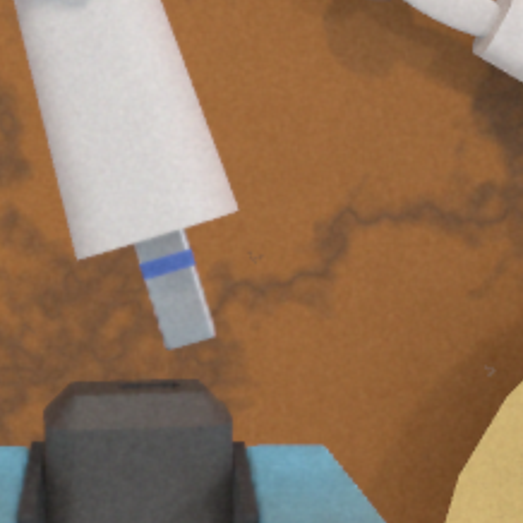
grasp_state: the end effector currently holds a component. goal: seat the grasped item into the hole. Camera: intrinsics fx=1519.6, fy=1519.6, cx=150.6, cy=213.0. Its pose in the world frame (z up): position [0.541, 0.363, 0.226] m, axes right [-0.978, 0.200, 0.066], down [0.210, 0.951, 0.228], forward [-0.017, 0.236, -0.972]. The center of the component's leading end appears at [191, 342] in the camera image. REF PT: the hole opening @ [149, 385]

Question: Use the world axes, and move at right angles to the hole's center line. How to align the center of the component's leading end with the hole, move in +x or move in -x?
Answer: +x

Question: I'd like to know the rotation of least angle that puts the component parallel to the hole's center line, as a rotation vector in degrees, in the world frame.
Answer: [-6, 3, -16]

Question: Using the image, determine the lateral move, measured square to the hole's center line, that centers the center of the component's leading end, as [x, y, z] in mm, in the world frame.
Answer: [3.6, -1.0, 1.7]

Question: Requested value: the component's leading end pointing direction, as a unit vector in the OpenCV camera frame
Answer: [0.29, 0.96, 0.00]

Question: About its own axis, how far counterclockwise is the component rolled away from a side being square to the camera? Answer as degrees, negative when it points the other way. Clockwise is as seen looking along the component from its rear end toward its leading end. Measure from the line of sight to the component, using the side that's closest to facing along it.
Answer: -9

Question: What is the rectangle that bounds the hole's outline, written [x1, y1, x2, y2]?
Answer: [118, 383, 180, 388]

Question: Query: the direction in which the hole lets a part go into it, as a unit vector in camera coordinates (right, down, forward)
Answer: [0.01, 0.99, 0.10]

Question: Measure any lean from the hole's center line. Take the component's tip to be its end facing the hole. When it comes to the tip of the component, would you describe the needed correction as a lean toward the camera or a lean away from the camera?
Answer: Away

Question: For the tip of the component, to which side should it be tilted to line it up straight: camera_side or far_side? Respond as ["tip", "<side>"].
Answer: ["tip", "far_side"]

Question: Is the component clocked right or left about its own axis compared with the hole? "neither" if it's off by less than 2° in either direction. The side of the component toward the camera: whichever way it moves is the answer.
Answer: Left

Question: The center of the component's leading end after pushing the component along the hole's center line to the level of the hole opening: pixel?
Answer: [191, 380]

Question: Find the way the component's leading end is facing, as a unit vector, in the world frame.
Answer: [-0.09, 0.97, 0.23]

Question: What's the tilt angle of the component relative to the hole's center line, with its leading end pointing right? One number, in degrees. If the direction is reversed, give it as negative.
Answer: 17

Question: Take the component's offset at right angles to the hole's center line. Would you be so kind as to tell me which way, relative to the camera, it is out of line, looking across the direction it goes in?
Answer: Away from the camera

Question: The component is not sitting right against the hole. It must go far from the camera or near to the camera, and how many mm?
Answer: Near to the camera, by 2.0 mm.
